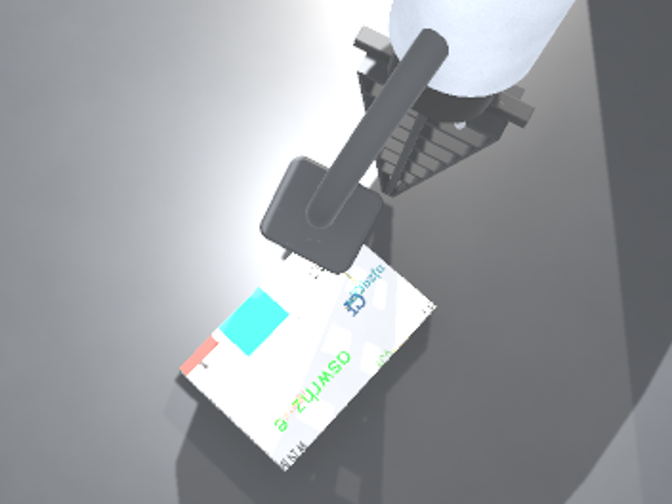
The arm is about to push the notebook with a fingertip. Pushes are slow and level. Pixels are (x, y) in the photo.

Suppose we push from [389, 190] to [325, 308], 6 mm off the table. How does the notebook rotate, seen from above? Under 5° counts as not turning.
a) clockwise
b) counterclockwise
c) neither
c
